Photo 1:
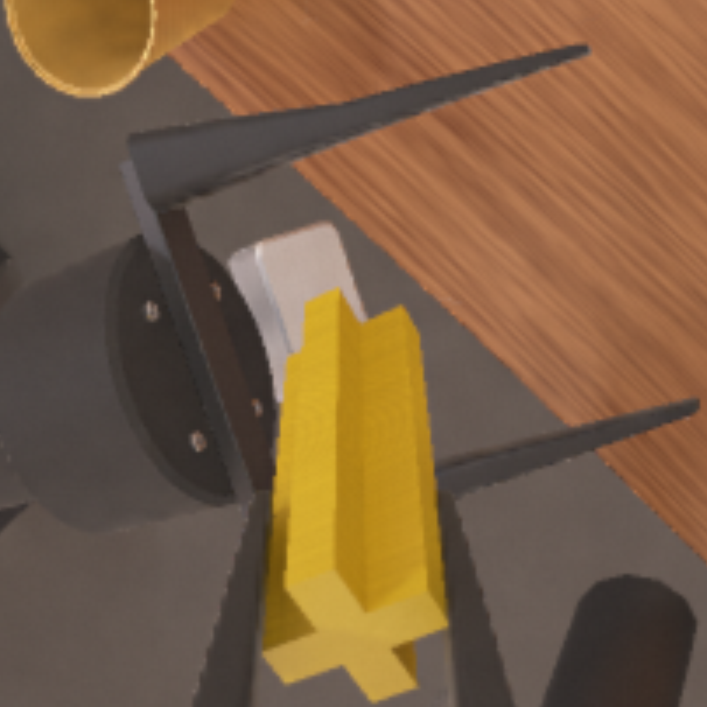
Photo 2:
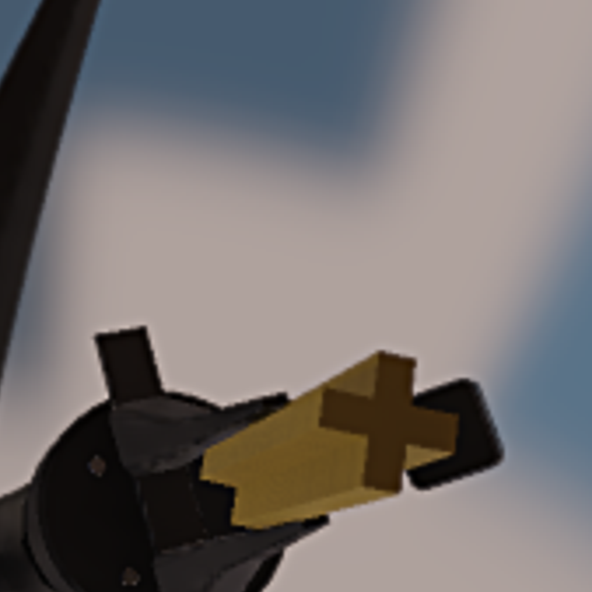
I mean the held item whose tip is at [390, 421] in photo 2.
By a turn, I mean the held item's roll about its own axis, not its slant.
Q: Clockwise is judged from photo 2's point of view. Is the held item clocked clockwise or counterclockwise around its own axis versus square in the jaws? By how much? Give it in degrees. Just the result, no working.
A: Clockwise, 27°
